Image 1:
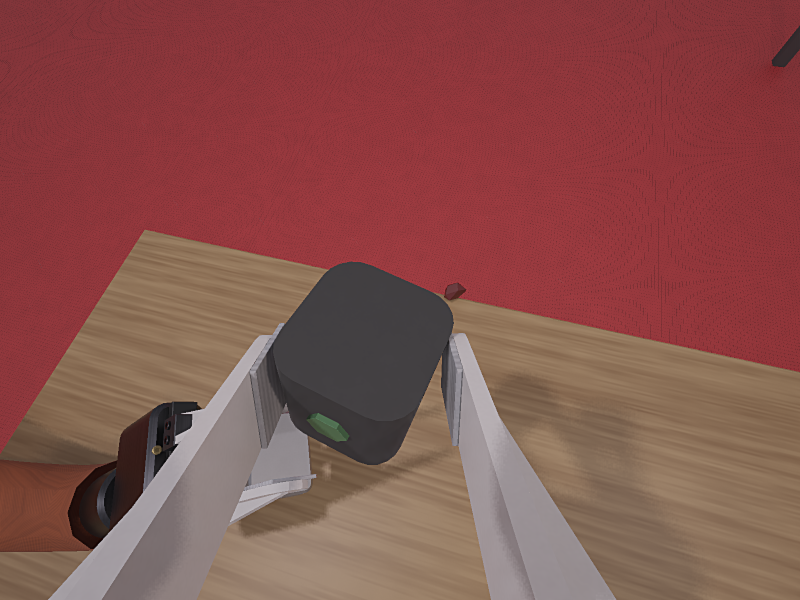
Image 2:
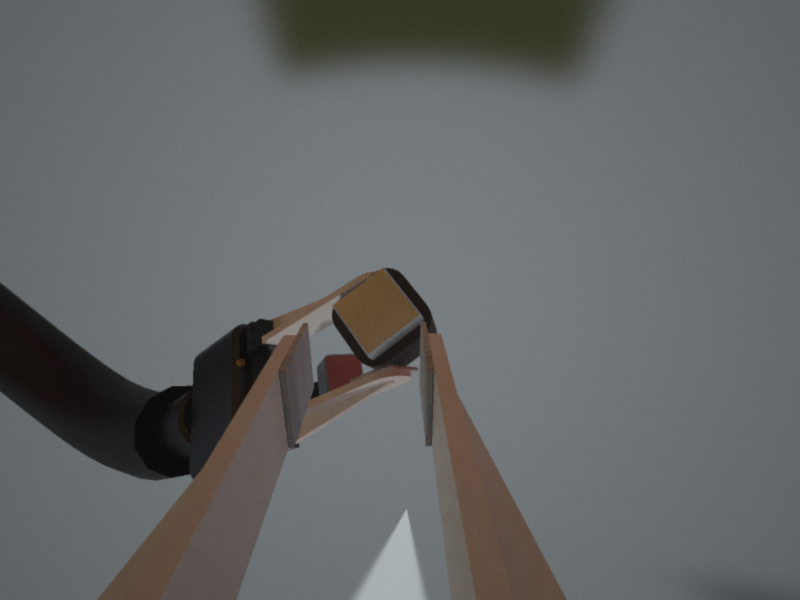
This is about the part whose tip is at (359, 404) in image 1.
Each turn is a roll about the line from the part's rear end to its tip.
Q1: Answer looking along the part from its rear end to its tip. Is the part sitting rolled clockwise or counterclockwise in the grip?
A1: Clockwise
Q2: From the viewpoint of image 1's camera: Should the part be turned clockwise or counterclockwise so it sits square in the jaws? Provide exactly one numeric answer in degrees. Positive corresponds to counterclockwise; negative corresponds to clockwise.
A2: +25
